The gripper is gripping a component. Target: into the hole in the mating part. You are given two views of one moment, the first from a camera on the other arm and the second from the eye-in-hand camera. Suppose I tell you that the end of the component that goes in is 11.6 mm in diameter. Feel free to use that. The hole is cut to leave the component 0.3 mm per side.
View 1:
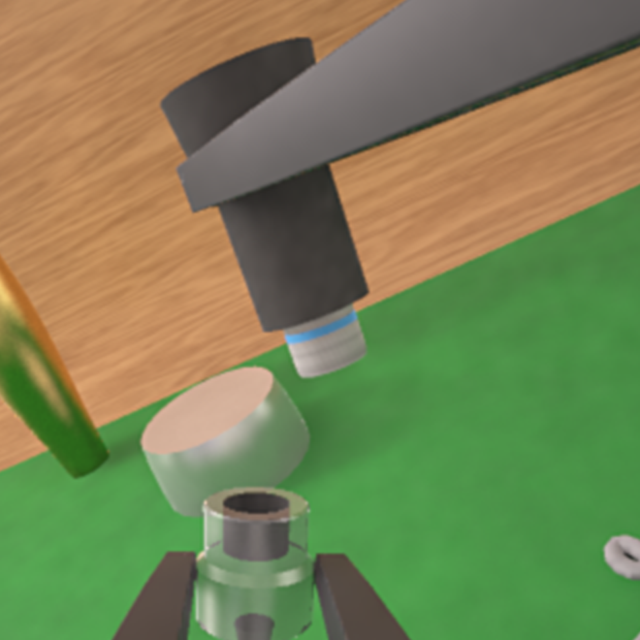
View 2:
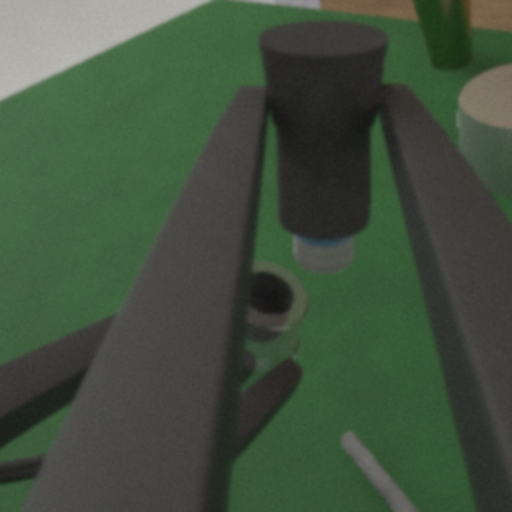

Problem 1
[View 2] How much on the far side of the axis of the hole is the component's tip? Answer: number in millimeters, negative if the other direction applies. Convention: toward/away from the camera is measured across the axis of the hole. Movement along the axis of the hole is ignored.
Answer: -11.1

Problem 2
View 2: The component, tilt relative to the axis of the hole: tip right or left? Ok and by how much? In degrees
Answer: Right, 20°

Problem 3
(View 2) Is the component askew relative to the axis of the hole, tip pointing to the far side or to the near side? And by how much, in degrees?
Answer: Near side, 8°

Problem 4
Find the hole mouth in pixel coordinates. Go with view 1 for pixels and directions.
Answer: (256,502)

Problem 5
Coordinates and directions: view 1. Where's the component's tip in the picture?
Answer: (333,363)

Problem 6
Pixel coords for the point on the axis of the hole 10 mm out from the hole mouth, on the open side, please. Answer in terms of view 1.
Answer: (257,448)

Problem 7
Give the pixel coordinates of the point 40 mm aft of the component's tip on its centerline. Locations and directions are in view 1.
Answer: (246,107)

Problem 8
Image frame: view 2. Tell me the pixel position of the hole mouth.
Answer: (268,292)

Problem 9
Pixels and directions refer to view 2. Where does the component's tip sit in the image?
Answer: (324,257)

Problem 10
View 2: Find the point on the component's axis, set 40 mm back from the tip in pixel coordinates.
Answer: (323,60)

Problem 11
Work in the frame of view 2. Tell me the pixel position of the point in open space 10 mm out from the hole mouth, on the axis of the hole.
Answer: (280,261)

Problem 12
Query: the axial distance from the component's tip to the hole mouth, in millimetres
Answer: 26.2 mm

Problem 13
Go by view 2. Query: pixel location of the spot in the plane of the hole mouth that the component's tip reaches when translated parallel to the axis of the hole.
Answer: (286,345)

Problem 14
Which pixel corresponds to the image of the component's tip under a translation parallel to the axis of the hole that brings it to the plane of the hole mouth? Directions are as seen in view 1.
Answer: (326,516)
